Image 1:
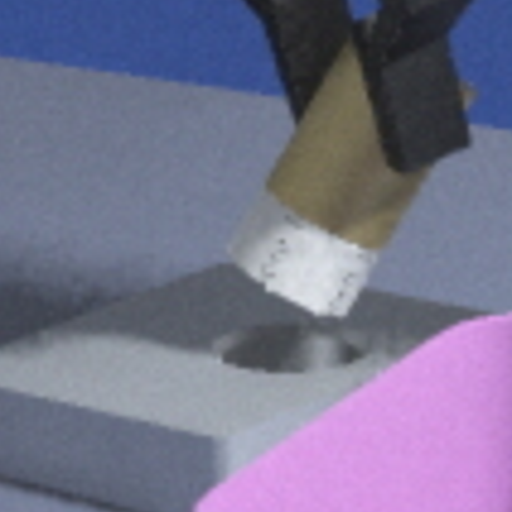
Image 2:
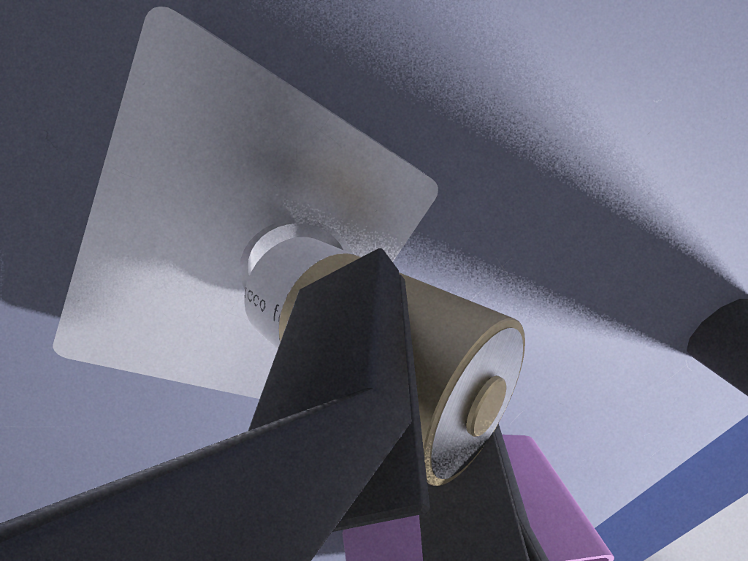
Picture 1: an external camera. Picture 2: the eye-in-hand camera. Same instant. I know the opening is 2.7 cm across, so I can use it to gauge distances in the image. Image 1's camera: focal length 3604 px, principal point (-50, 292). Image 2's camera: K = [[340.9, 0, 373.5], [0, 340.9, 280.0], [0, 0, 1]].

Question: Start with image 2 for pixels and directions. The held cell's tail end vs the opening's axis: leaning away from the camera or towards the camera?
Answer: towards

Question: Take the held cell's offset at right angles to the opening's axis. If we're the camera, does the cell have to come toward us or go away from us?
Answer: away from us

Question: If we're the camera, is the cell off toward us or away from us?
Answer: toward us

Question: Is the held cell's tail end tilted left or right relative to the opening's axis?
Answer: right
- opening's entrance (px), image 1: (291, 347)
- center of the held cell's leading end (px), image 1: (285, 282)
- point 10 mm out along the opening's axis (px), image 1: (290, 297)
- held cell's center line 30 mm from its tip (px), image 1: (363, 149)
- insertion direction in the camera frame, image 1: [0.05, 0.96, 0.29]
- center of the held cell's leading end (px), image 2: (296, 289)
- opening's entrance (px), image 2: (299, 272)
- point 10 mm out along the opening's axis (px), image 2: (301, 292)
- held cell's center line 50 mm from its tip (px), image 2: (482, 403)
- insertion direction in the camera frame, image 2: [-0.22, -0.51, 0.83]
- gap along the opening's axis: 12.4 mm
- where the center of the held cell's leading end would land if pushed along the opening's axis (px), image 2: (294, 265)
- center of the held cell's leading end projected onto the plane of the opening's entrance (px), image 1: (287, 343)
